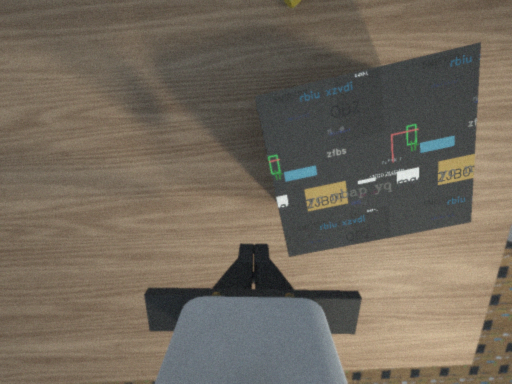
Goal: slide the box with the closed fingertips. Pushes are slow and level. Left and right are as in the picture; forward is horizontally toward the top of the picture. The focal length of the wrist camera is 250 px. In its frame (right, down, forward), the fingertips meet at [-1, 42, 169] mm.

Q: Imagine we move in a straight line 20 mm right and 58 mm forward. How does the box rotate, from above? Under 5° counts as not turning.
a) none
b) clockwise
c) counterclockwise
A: b

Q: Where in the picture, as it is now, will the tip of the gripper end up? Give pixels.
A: [287, 170]

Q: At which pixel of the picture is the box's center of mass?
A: [343, 150]

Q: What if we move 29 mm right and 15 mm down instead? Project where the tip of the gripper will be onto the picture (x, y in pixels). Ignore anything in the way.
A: [294, 242]

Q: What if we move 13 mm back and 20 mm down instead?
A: [254, 253]

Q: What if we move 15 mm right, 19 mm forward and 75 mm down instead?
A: [271, 191]

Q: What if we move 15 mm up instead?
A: [253, 267]

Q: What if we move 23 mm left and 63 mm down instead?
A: [229, 216]

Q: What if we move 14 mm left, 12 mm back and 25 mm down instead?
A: [236, 249]

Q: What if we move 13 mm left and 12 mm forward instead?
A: [234, 238]
